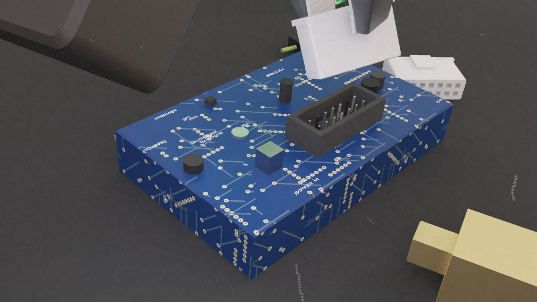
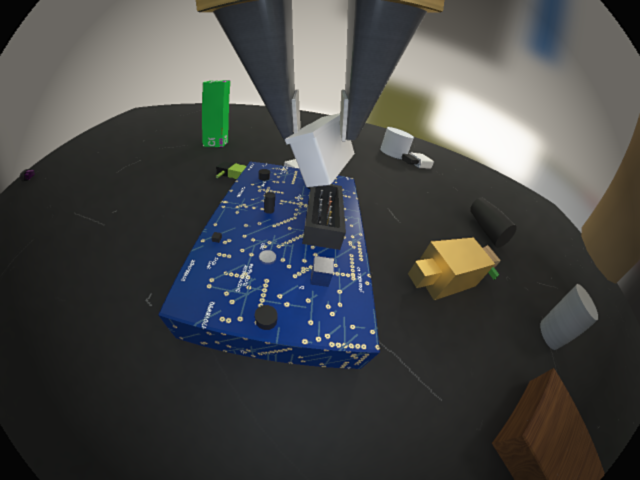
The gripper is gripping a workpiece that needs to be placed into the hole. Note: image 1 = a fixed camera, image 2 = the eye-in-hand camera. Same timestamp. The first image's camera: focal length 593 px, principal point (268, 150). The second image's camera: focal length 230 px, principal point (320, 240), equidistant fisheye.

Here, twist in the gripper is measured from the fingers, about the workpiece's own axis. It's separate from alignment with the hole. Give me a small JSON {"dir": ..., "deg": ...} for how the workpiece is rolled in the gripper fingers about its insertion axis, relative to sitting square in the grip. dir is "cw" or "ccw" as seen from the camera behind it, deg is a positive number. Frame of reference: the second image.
{"dir": "cw", "deg": 24}
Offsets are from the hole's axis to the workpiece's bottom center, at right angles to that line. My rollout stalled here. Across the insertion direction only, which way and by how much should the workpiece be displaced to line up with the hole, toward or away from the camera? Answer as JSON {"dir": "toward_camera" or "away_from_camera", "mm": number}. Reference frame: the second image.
{"dir": "toward_camera", "mm": 6.0}
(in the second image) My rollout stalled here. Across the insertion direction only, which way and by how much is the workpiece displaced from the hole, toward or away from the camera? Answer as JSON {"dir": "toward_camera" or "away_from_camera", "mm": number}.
{"dir": "away_from_camera", "mm": 6.0}
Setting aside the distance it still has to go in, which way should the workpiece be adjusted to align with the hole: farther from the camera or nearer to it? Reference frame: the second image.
Nearer
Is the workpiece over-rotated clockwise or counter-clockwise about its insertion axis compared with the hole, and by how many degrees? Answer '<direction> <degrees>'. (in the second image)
clockwise 22
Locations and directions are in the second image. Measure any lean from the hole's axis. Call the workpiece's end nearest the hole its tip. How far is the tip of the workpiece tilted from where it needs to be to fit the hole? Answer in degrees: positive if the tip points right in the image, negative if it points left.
+29°
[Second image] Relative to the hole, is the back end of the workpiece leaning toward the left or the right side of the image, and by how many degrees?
Toward the left side, 29 degrees
